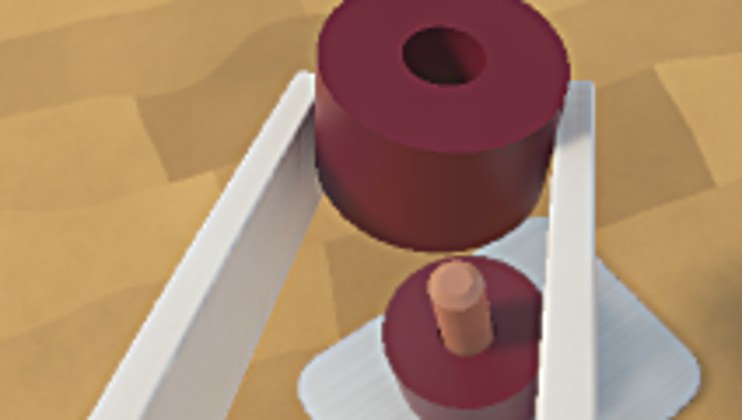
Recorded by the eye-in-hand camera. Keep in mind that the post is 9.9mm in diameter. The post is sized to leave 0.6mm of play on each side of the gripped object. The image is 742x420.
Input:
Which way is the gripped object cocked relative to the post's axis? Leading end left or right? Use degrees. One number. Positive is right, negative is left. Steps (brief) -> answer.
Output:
Leading end at (430, 160)
20 mm back along its center line: (443, 62)
If it were straight, that would be at (413, 78)
The difference has a component of 32.5 px right
At about 7.7 px/mm, that's 32.5 / 7.7 = 4.2 mm
Its tail end leans asin(4.2 / 20) = 12° that way, so its leading end points left
Answer: -12

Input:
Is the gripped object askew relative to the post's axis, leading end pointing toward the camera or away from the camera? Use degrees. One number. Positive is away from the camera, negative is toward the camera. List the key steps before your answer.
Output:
Leading end at (430, 160)
20 mm back along its center line: (443, 62)
If it were straight, that would be at (413, 78)
The difference has a component of 13.5 px away from the camera
At about 6.13 px/mm, that's 13.5 / 6.13 = 2.2 mm
Its tail end leans asin(2.2 / 20) = 6° that way, so its leading end points toward the camera
Answer: -6

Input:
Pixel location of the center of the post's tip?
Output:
(455, 280)

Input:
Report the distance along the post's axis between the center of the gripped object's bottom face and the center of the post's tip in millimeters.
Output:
40.5 mm

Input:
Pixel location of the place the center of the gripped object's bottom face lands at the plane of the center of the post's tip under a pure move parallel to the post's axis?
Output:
(456, 280)
